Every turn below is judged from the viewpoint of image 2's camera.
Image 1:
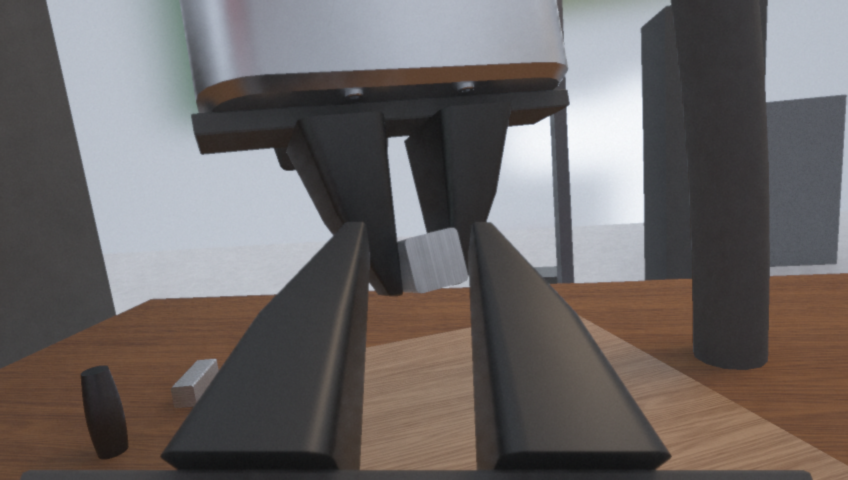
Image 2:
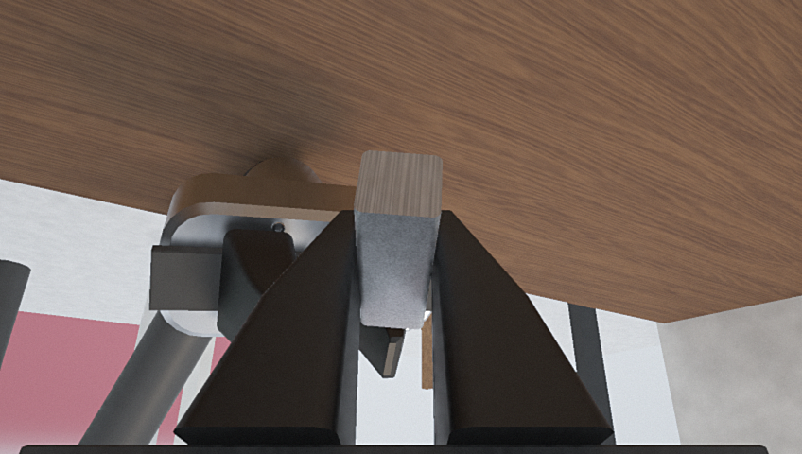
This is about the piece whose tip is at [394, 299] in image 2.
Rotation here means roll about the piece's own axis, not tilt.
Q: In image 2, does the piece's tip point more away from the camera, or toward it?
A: Away
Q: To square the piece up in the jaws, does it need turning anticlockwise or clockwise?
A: Anticlockwise
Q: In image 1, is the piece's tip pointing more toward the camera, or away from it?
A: Toward
